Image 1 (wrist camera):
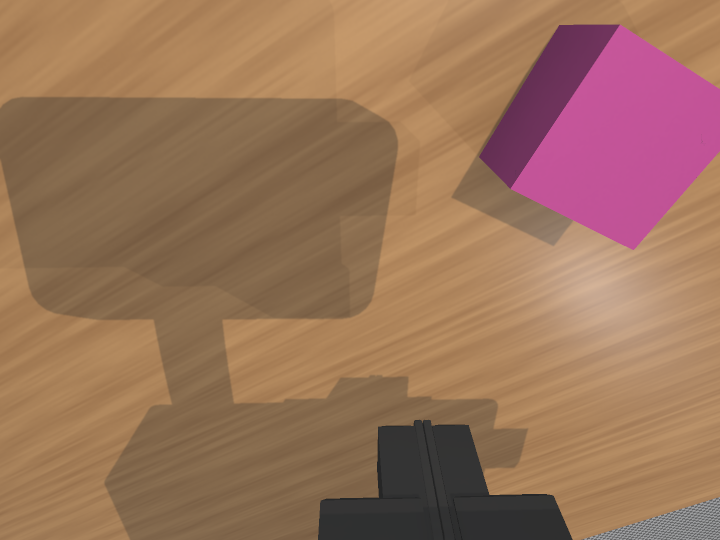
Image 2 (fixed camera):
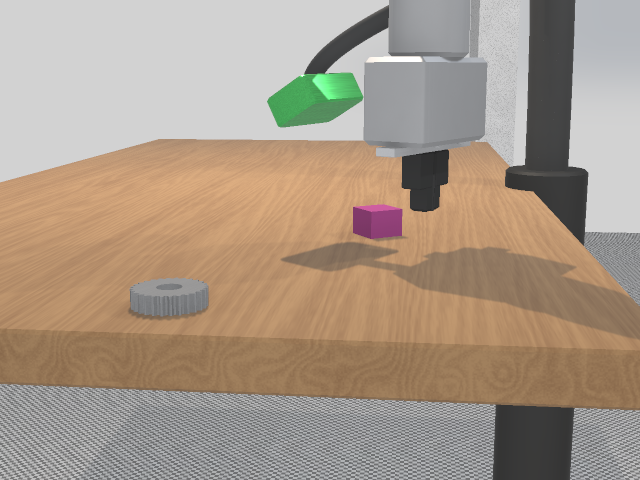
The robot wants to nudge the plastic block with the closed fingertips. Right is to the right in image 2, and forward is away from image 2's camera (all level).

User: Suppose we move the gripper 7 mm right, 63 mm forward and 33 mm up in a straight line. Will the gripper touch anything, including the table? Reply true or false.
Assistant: false
